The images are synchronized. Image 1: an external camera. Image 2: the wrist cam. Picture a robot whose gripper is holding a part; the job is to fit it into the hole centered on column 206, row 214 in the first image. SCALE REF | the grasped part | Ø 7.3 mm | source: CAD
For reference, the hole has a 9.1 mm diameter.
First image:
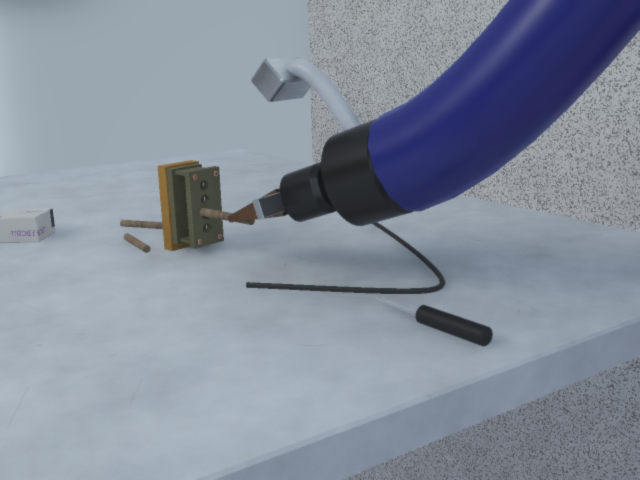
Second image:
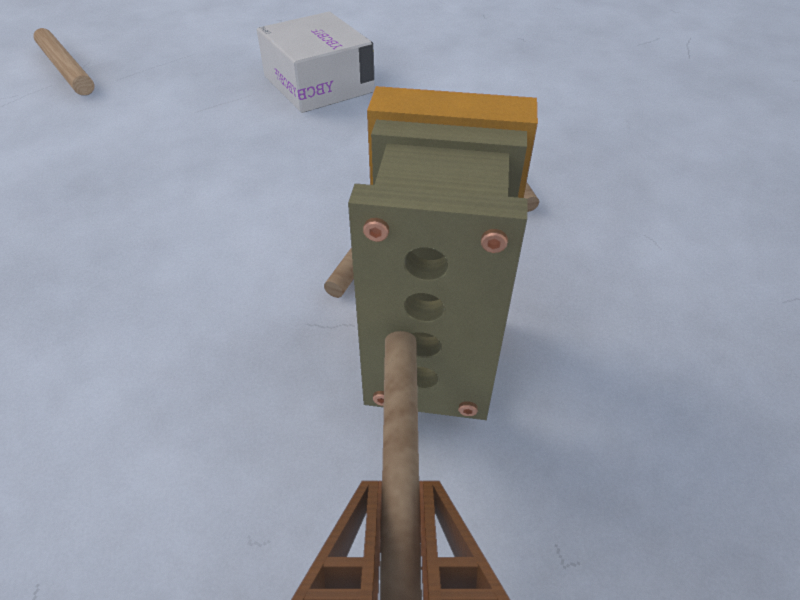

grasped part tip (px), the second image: [400, 340]

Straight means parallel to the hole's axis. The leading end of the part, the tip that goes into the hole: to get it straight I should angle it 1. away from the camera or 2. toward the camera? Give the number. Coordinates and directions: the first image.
1

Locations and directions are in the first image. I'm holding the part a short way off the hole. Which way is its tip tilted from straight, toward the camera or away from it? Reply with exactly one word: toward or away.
toward
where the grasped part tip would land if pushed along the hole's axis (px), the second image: [401, 334]
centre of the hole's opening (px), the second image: [422, 345]
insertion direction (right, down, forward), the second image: [0.14, -0.72, 0.68]
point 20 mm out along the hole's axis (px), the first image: [220, 217]
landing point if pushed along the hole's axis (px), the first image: [201, 211]
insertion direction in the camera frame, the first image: [-0.74, -0.15, 0.66]
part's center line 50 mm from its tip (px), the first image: [246, 219]
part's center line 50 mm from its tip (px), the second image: [400, 564]

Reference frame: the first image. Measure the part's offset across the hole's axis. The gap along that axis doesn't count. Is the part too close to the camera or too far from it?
Too close
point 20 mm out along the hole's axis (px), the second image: [411, 416]
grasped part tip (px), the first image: [202, 211]
